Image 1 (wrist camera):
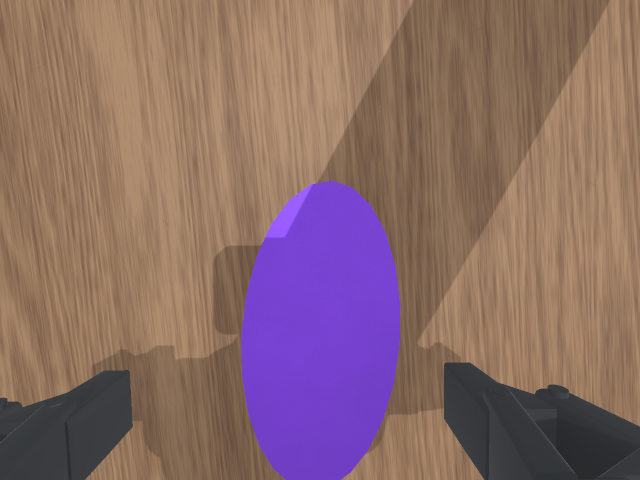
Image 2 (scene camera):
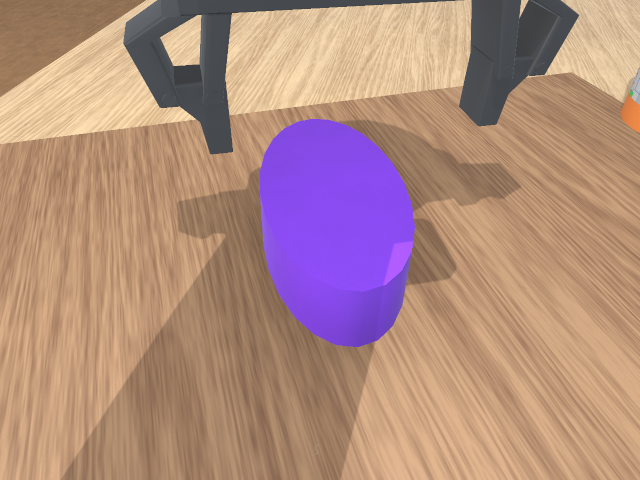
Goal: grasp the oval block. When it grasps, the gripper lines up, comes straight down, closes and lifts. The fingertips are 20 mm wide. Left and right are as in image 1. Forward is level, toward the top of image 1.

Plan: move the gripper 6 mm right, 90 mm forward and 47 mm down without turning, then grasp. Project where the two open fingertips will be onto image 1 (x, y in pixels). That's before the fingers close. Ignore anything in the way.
[195, 150] and [422, 147]

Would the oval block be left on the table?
Yes
